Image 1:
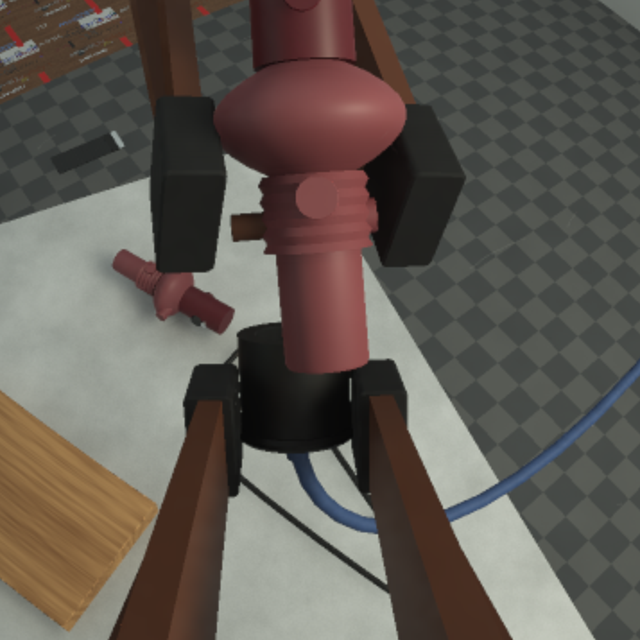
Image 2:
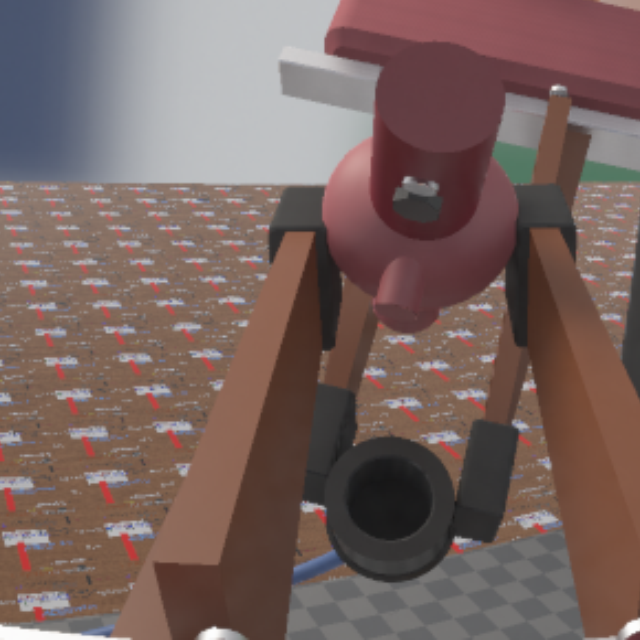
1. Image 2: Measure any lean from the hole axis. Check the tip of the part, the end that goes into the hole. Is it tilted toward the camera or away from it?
Away from it
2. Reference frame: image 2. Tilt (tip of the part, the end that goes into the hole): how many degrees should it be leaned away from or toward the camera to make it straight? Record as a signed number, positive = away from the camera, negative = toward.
-3°
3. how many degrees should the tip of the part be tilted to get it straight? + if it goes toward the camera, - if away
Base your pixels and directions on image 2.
+3°
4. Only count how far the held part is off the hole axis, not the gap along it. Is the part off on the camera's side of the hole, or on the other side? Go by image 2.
the other side
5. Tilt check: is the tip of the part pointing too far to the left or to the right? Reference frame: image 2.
left
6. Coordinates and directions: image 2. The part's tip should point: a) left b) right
b
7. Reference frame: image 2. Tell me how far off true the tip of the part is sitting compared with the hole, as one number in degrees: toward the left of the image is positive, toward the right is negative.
3°
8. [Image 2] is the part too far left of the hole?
no
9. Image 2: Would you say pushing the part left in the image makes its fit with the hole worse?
No
